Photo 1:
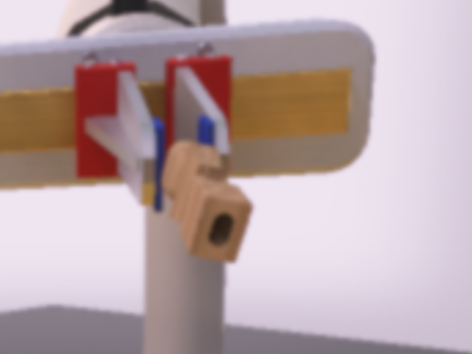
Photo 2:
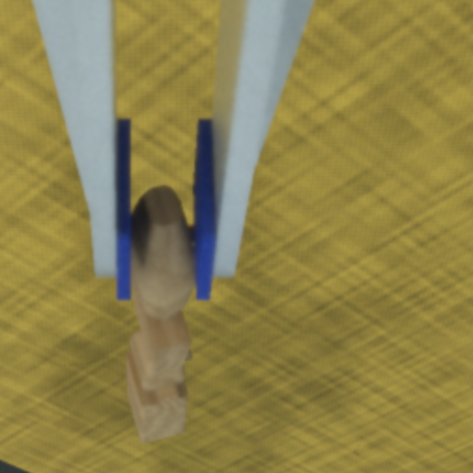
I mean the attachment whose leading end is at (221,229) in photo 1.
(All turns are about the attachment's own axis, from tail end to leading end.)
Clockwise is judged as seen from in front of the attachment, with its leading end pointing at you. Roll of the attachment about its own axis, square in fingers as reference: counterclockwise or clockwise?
Clockwise

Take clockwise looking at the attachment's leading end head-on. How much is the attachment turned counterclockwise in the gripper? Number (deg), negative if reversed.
-15

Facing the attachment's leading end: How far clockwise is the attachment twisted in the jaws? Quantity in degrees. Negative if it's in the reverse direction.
15

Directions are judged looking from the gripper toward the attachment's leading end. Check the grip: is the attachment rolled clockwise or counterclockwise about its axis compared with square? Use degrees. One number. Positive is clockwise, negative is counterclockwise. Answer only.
-15

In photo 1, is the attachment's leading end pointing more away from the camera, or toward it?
Toward
